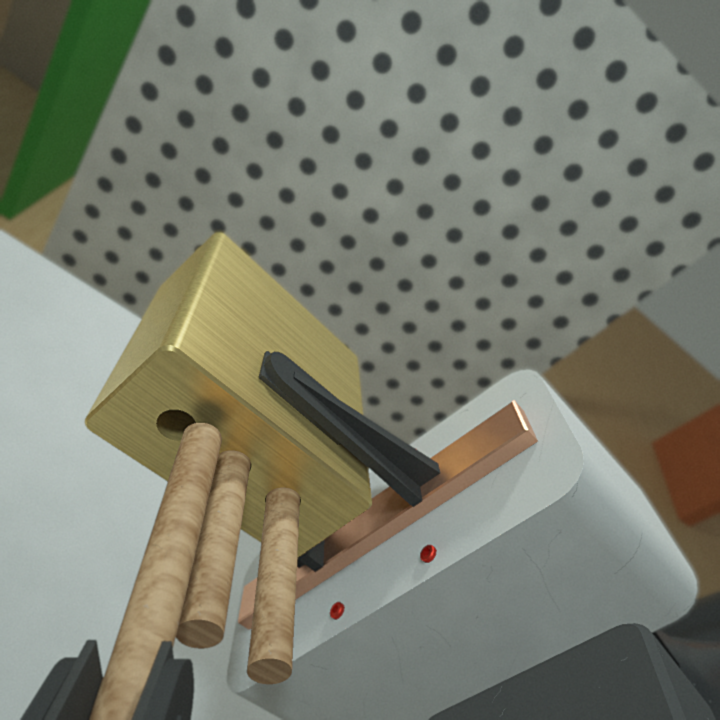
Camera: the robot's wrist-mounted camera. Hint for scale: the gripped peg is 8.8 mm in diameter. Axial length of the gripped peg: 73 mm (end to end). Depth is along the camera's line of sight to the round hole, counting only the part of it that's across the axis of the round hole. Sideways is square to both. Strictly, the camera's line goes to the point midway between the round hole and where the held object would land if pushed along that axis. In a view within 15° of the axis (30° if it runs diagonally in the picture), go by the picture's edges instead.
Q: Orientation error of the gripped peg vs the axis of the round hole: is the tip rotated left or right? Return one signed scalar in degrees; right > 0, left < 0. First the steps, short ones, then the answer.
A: Tip at [202, 438]
50 mm back along its center line: [145, 640]
If it were straight, that would be at [147, 640]
The difference has a component of 1.3 px left
At about 6.56 px/mm, that's 1.3 / 6.56 = 0.2 mm
Its tail end leans asin(0.2 / 50) = 0° that way
So: 0
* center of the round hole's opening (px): [176, 425]
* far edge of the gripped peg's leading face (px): [198, 451]
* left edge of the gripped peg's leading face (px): [183, 433]
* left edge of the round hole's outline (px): [156, 420]
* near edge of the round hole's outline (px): [180, 410]
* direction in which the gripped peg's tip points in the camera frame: [-0.05, -0.53, 0.85]
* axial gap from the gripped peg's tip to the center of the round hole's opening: 4.8 mm
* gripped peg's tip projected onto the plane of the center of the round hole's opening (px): [206, 425]
